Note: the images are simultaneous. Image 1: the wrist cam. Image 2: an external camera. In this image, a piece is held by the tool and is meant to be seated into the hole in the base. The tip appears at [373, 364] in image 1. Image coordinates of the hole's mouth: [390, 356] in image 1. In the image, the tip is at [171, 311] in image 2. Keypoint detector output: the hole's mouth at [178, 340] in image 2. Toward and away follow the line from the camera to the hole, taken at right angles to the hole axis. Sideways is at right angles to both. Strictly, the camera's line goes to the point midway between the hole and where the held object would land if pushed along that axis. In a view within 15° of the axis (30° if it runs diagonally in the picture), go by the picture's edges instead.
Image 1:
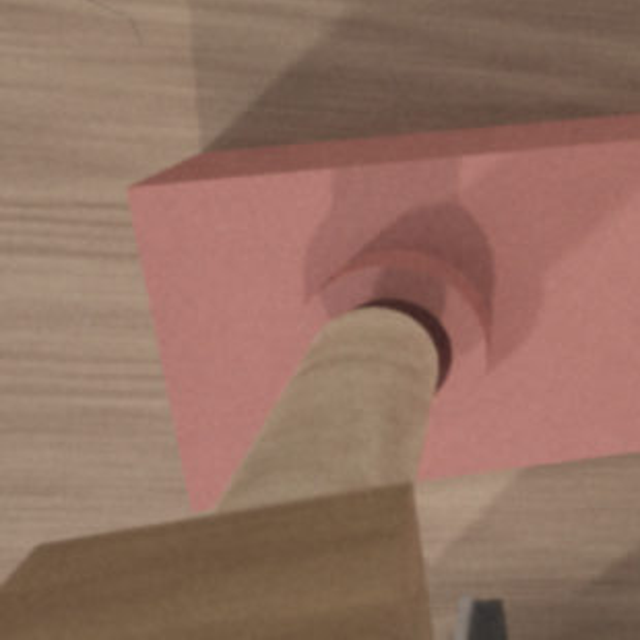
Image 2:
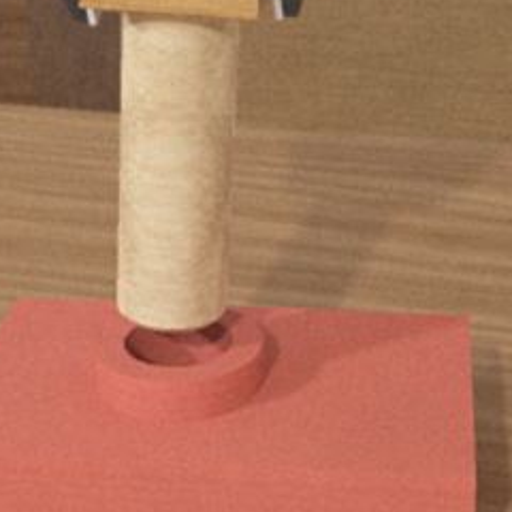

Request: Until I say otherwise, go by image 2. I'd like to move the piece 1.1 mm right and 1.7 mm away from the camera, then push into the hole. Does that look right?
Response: Not yet. That move goes the wrong way. Swing the piece's back end 4° left, pivoting on its tip. Move the piece 1.1 mm right and 1.7 mm toward the camera. Then slide it straight in.
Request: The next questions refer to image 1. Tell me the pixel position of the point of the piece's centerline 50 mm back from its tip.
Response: [305, 543]
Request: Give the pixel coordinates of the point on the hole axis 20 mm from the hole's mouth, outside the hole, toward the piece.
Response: [364, 411]
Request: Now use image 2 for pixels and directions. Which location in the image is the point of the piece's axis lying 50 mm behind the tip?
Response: [179, 83]
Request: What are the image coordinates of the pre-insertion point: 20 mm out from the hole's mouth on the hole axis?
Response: [174, 254]
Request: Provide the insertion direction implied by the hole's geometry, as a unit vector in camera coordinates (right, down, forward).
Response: [0.02, 0.93, 0.36]
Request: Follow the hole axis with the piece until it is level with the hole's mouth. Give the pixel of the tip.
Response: [172, 337]
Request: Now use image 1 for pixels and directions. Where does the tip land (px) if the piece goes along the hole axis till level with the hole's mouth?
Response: [381, 349]
